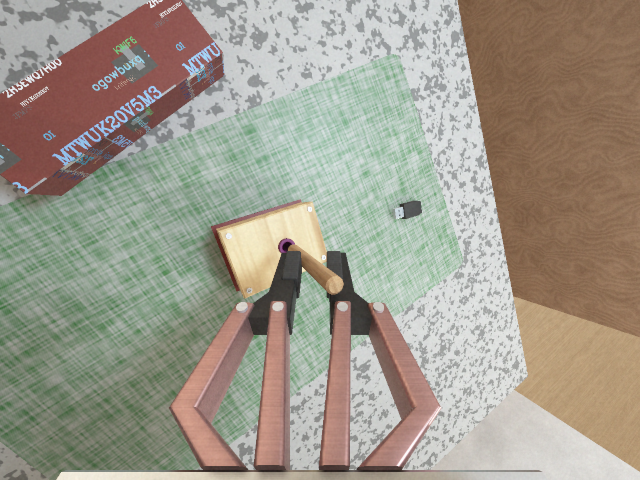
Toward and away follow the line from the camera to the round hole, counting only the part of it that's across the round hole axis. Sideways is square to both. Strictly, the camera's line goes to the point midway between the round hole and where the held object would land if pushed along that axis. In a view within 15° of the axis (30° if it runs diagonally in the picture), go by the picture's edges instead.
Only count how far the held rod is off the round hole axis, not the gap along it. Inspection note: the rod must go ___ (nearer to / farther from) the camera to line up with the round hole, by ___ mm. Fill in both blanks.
Farther from, 6.3 mm
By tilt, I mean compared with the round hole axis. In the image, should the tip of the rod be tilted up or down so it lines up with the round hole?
down
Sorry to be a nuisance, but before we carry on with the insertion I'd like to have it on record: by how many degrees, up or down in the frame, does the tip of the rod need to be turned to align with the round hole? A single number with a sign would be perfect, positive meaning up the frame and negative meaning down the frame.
-6°
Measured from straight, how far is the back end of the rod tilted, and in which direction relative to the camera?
4°, toward the camera
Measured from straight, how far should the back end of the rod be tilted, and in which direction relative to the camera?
4°, away from the camera
